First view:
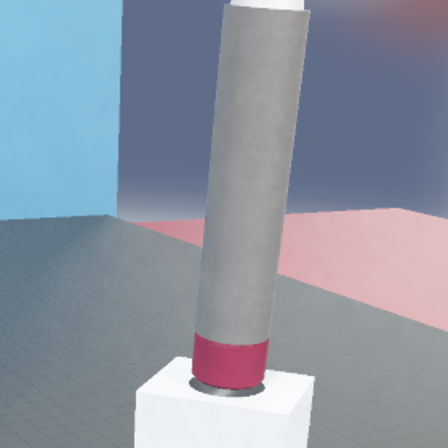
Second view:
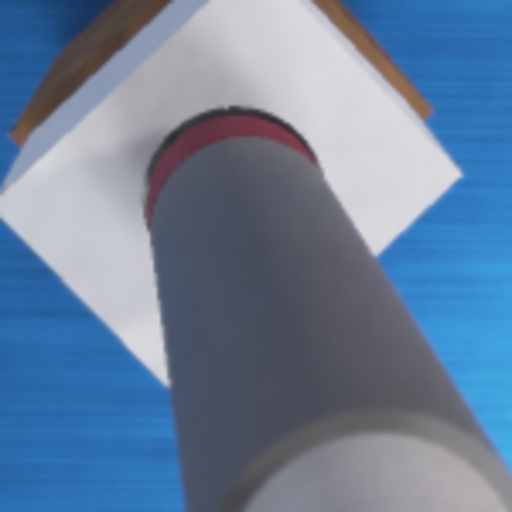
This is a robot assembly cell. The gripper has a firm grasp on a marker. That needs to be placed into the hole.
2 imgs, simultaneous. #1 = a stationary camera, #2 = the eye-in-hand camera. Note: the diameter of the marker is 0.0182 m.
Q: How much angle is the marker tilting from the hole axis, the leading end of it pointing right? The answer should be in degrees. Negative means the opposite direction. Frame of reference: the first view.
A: -2
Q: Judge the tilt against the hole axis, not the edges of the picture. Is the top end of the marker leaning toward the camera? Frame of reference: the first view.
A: Yes
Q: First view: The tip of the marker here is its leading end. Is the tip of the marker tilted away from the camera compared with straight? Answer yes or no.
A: yes
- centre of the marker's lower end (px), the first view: [227, 377]
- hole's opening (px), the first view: [226, 384]
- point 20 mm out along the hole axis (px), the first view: [232, 305]
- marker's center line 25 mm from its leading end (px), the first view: [237, 279]
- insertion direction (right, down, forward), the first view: [-0.05, 0.92, 0.39]
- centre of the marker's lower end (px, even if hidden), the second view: [235, 202]
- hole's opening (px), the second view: [234, 197]
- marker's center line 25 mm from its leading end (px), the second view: [259, 269]
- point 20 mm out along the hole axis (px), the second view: [239, 247]
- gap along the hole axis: 1.9 mm
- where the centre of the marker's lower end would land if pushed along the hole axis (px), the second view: [234, 197]
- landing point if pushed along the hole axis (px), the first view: [226, 384]
